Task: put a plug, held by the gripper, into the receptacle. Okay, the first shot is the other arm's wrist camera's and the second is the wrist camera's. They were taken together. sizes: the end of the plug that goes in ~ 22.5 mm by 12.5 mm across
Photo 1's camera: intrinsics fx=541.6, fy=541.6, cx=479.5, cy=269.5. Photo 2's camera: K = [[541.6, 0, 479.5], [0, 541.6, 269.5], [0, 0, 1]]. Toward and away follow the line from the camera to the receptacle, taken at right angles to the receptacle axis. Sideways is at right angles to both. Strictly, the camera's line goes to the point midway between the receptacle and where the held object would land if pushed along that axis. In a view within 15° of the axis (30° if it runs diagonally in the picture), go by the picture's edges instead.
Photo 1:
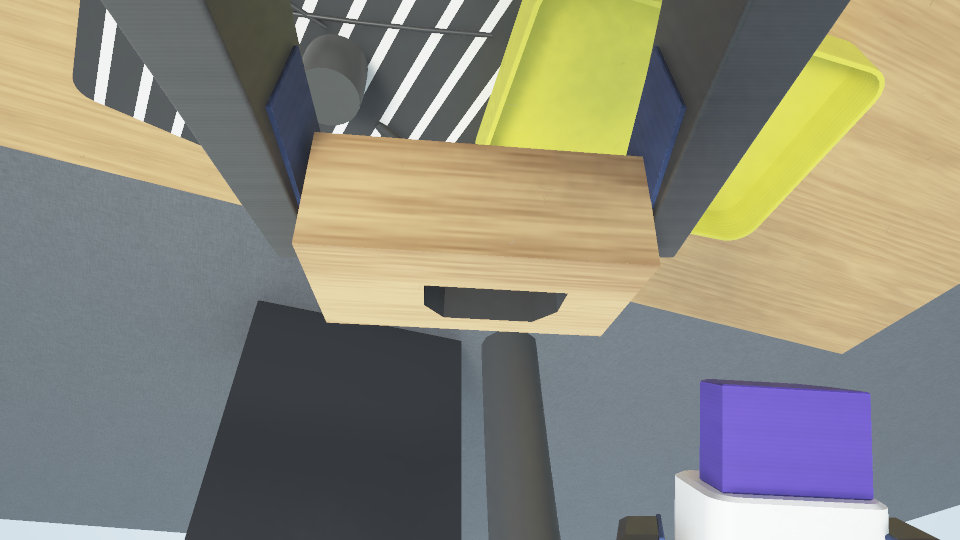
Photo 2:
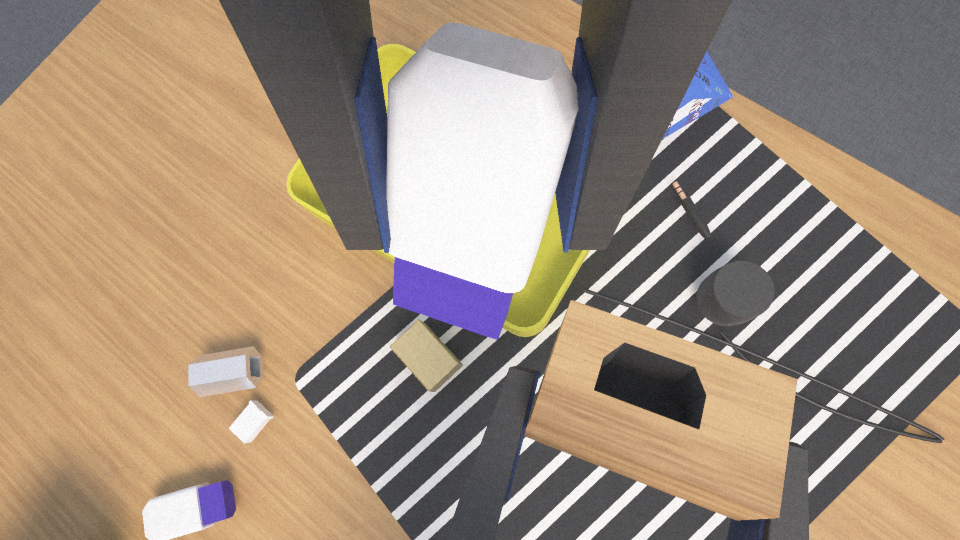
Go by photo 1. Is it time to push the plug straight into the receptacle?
No. Swing the plug's rear end 8° to the right and 19° nearer to the camera, pivoting on its leading end. Turn it 2° clockwise, as seen from its rear end. Move the plug 43.2 mm to the left and 13.5 mm nearer to the camera. Then push it straight in.

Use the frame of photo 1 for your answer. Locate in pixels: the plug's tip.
(772, 384)

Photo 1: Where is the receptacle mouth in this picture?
(492, 305)

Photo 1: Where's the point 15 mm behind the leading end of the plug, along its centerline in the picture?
(773, 481)

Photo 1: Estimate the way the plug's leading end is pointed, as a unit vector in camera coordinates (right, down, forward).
[0.06, -0.99, 0.12]

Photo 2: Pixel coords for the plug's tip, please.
(454, 301)

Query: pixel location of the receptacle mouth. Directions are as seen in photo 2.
(652, 381)

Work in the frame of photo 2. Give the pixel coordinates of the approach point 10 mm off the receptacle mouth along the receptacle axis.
(667, 369)

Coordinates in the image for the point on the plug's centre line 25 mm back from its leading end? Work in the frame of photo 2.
(469, 208)

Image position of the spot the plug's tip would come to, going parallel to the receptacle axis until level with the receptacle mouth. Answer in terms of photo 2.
(456, 322)

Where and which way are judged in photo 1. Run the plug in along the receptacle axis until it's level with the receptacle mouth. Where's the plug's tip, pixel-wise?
(756, 313)
